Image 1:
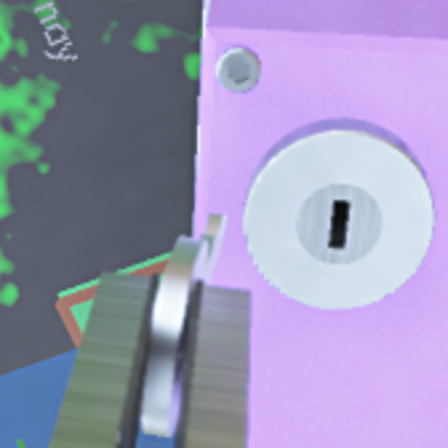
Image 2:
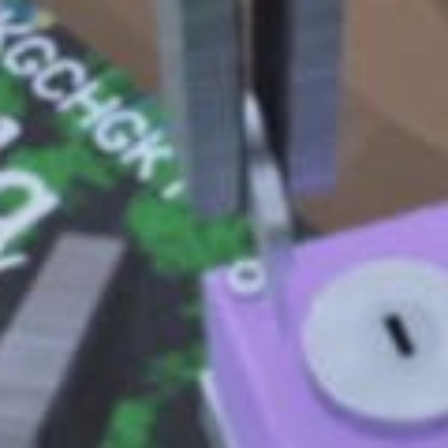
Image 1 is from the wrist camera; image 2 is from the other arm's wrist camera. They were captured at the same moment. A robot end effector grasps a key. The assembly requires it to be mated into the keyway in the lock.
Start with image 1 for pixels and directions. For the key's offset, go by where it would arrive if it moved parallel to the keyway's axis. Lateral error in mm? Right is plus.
-18.1 mm
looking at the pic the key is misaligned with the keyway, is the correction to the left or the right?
to the right
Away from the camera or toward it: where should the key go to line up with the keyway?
Away from it
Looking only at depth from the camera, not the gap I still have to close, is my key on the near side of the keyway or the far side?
It's on the near side.
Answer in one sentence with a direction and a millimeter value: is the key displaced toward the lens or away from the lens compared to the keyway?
It is displaced 4.7 mm toward the lens.
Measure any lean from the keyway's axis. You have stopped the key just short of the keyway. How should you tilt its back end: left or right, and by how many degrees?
Right, 6°
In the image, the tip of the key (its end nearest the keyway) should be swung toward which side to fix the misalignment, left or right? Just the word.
left
